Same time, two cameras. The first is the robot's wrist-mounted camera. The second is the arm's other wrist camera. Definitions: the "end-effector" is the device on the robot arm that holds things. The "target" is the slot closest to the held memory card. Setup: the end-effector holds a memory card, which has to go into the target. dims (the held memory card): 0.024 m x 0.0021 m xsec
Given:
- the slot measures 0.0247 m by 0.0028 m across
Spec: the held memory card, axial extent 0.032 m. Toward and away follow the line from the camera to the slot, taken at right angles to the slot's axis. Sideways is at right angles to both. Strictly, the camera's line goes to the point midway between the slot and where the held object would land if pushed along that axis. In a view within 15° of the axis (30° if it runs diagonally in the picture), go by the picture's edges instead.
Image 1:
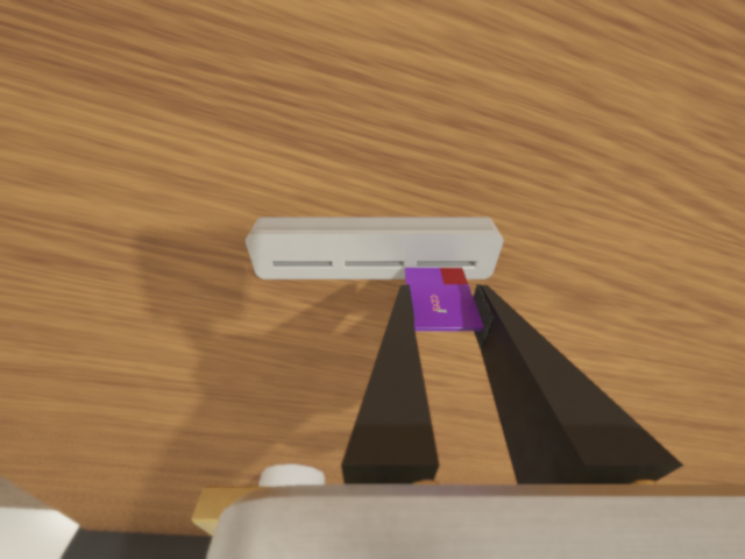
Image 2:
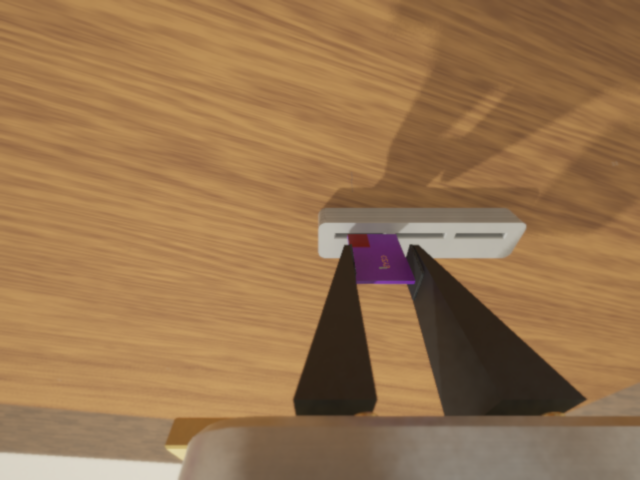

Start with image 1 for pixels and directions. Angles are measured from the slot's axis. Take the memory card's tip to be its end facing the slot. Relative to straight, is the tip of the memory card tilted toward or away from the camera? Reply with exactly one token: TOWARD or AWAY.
TOWARD

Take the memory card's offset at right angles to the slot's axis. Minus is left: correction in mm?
5.4 mm
